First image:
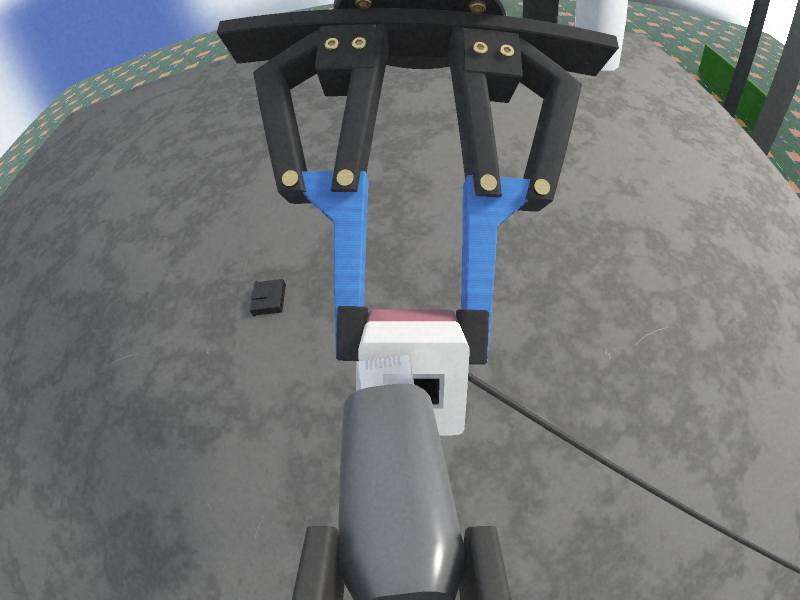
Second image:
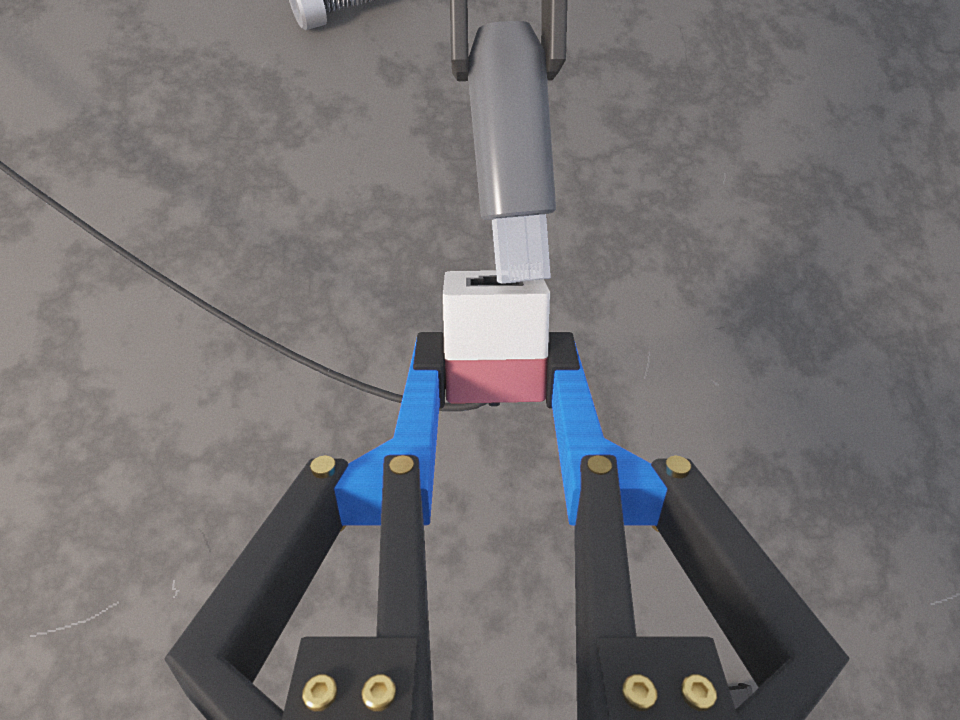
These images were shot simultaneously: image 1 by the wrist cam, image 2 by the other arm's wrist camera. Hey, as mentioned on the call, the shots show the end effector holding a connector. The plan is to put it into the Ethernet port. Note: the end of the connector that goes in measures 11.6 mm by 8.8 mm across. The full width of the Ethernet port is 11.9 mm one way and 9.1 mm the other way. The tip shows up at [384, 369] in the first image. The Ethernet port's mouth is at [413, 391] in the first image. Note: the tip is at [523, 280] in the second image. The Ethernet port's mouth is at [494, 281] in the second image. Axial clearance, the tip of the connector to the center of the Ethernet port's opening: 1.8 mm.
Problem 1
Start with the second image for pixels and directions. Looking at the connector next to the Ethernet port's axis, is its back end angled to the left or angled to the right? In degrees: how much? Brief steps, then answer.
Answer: Tip at [523, 280]
50 mm back along its center line: [505, 55]
If it were straight, that would be at [528, 45]
The difference has a component of 22.2 px to the left
At about 4.64 px/mm, that's 22.2 / 4.64 = 4.8 mm
Its back end leans asin(4.8 / 50) = 6° that way, so its tip points to the right
Answer: Left, 6°

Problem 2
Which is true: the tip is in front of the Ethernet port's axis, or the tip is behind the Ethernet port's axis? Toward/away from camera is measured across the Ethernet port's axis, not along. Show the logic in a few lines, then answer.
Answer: The second image: tip at [523, 280], Ethernet port at [494, 281]
The first image: tip at [384, 369], Ethernet port at [413, 391]
Let g be the gap along the axis, d the offset away from the second image's camera, and s the offset to the right in the second image
s ≈ 7.1 mm
In the second image it looks 0.3 mm out along the axis: 0.97 g + 0.24 d - 0.01 s = 0.3
In the first image it looks -5.4 mm out along the axis: 0.45 g + 0.88 d - 0.12 s = -5.4
Solving: g = 1.9 mm, d = -6.1 mm
Answer: In front

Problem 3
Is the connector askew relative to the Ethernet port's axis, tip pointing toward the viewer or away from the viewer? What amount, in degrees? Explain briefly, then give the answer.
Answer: If it were straight, the connector would be seen about 76° from end-on
It's seen about 86° from end-on
Its back end leans 86 - 76 = 10° away from the viewer, so its tip points toward the viewer
Answer: Toward, 10°

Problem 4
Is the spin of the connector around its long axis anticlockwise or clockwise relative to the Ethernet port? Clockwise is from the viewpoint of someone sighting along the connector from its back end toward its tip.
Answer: Anticlockwise
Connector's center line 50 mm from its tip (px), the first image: [403, 574]
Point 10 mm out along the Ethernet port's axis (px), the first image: [414, 412]
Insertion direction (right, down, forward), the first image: [0.00, -0.26, 0.97]
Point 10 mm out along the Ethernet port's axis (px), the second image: [494, 241]
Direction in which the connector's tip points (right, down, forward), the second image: [0.09, 0.98, 0.19]
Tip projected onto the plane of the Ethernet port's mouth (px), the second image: [523, 288]
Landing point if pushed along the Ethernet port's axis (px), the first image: [384, 366]
